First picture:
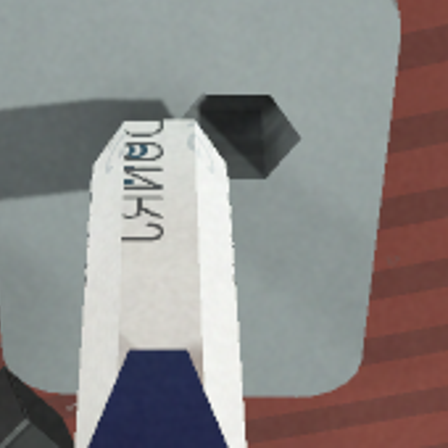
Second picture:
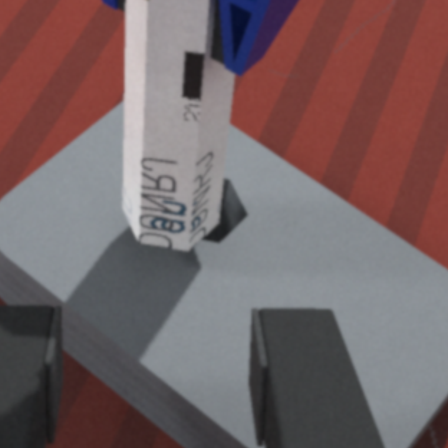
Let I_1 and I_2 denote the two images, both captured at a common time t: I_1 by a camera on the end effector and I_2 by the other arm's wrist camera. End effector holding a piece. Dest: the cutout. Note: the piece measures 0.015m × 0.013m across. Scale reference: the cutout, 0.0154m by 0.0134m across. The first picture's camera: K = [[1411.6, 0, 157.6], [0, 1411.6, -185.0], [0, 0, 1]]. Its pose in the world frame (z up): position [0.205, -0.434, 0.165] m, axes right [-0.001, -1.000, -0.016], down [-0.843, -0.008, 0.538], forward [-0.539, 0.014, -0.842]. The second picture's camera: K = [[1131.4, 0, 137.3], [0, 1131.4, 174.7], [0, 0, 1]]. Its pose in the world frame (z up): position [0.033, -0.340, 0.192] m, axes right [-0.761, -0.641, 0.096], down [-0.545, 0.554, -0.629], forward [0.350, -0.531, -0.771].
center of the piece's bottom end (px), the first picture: [159, 166]
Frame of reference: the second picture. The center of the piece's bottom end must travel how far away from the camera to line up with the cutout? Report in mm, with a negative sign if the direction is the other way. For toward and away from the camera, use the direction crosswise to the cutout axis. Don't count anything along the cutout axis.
7
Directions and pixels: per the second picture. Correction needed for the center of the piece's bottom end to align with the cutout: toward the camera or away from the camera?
away
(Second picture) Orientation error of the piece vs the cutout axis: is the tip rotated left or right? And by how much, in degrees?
right, 5.2 degrees
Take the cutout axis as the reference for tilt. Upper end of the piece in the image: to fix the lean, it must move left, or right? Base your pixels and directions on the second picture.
right
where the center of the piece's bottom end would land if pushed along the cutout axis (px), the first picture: [160, 134]
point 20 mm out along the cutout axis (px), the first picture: [239, 280]
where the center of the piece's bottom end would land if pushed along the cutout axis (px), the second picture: [166, 234]
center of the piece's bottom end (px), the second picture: [170, 215]
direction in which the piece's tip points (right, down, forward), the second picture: [-0.02, 0.69, 0.72]
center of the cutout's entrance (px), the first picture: [233, 137]
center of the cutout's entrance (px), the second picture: [201, 206]
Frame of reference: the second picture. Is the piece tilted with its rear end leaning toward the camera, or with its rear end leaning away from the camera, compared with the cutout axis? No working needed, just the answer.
away
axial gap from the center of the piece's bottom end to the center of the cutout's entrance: 5 mm
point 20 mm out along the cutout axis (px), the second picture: [220, 123]
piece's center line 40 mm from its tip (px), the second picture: [183, 8]
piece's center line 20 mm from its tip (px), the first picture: [160, 301]
